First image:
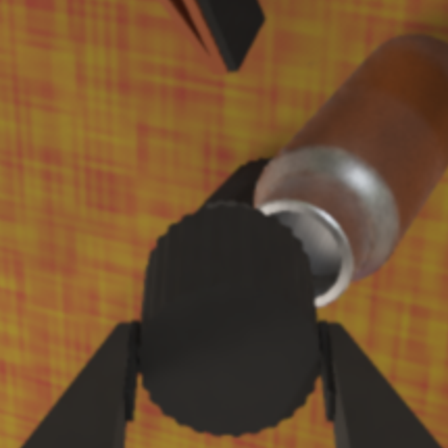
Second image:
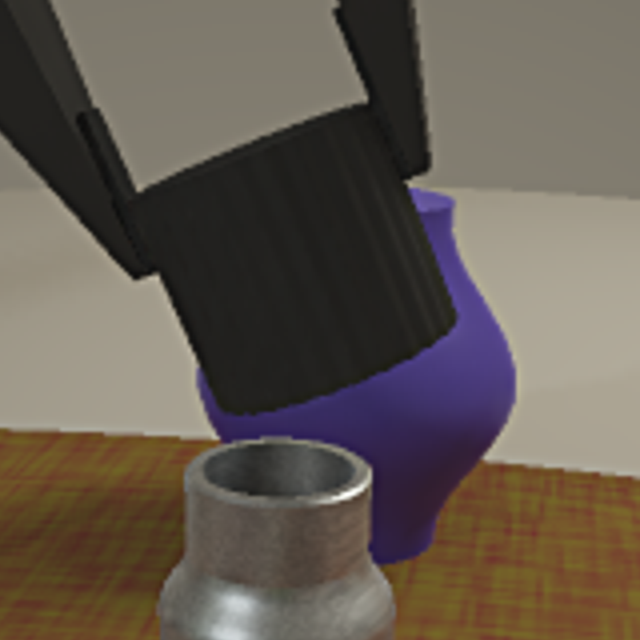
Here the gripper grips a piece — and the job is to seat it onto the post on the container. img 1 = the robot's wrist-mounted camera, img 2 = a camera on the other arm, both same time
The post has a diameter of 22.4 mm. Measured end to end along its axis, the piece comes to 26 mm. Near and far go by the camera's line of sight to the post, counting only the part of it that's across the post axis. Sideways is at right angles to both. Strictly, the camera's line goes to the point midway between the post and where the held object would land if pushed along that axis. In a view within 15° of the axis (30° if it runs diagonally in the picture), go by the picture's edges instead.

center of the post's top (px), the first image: x=293, y=256
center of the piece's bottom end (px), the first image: x=228, y=278
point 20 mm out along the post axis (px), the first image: x=253, y=308
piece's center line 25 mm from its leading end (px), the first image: x=229, y=358
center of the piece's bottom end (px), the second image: x=337, y=359
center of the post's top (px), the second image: x=278, y=468
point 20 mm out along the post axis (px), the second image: x=280, y=307
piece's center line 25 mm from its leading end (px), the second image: x=252, y=158
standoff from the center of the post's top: 14 mm
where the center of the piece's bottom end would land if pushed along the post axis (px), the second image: x=333, y=476
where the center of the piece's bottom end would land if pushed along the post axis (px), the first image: x=259, y=242
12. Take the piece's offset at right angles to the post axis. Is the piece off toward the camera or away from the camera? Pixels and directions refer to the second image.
toward the camera
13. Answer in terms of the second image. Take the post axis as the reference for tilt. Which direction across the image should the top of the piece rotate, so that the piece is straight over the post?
Right
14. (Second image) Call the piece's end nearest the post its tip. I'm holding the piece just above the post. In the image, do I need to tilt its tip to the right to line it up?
No
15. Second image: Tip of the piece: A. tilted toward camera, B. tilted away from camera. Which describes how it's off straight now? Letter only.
A
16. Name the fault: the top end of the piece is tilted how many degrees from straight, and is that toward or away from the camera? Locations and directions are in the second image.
3 degrees away from the camera
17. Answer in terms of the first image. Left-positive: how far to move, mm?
-7 mm
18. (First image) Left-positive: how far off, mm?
7 mm
